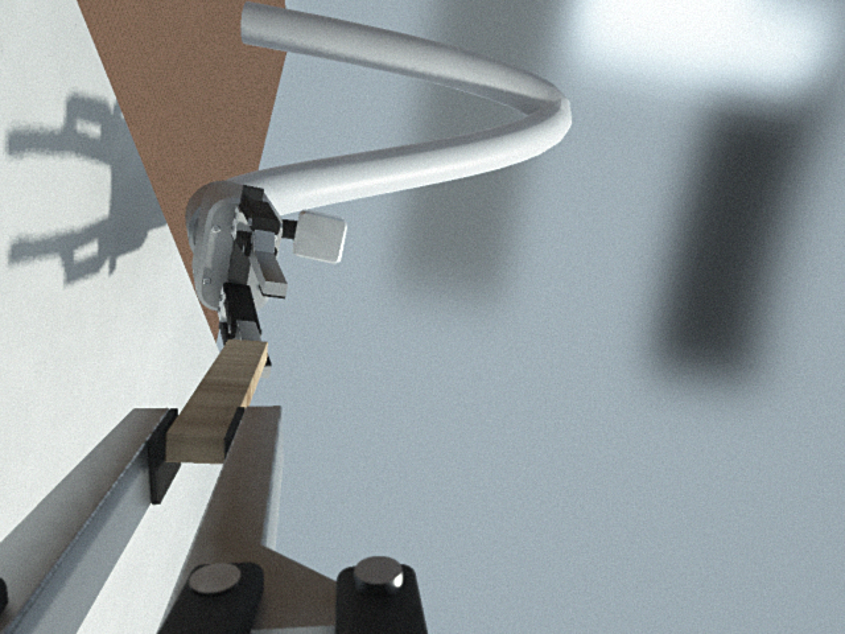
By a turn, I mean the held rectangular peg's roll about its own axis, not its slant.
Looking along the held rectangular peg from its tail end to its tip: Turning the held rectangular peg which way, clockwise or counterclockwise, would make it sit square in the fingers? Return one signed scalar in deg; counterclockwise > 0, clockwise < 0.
5
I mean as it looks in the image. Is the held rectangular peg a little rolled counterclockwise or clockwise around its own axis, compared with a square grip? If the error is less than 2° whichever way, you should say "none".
Clockwise
